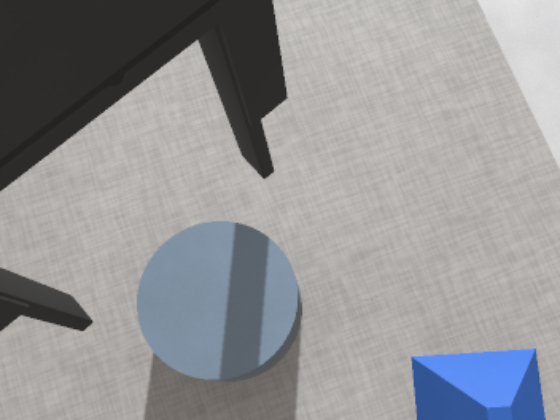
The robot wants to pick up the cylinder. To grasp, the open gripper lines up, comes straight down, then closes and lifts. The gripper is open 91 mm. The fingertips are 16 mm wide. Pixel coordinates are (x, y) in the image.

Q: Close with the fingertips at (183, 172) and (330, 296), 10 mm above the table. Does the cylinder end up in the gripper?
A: No
